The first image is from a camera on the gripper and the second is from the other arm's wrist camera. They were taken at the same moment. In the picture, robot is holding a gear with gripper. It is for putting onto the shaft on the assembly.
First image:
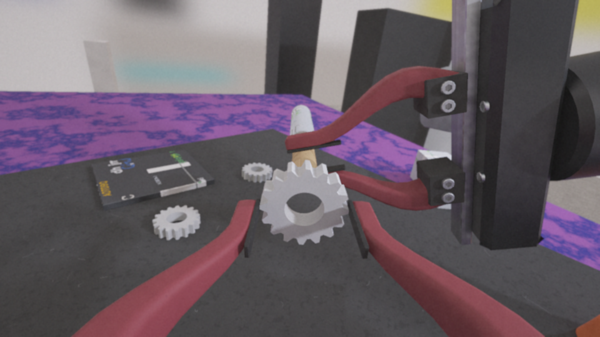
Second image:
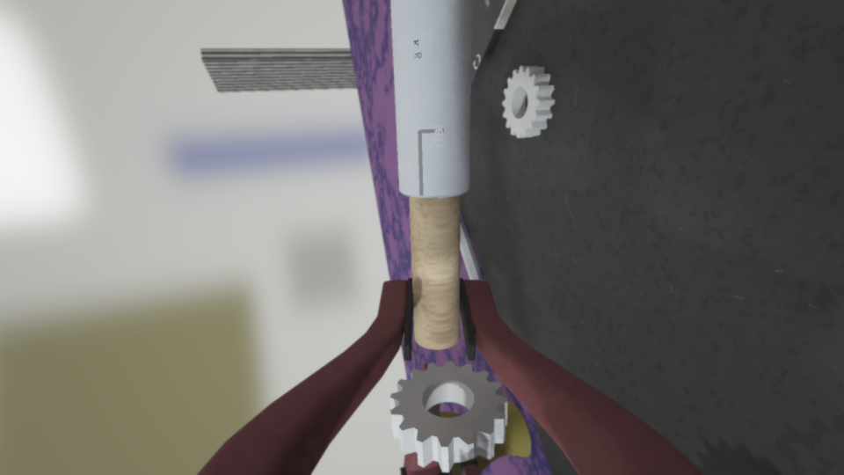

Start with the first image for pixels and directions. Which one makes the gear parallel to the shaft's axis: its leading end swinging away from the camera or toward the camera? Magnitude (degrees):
away, 2 degrees
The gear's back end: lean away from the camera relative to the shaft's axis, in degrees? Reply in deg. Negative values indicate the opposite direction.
+2
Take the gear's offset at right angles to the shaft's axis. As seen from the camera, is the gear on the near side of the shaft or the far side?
far
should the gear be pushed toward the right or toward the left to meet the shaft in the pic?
toward the right
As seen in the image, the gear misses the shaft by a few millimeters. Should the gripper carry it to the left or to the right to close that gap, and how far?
To the right, 1.1 mm
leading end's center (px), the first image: [303, 198]
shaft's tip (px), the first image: [304, 169]
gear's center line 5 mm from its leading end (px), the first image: [304, 204]
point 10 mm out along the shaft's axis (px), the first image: [305, 178]
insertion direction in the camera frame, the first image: [-0.01, -0.41, 0.91]
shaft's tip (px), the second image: [437, 336]
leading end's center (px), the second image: [447, 397]
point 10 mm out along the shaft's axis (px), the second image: [437, 365]
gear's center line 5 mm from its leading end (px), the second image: [448, 410]
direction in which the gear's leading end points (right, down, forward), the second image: [-0.05, -0.95, -0.31]
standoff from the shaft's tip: 23.3 mm
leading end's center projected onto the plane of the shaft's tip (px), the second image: [447, 333]
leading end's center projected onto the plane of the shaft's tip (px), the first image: [302, 175]
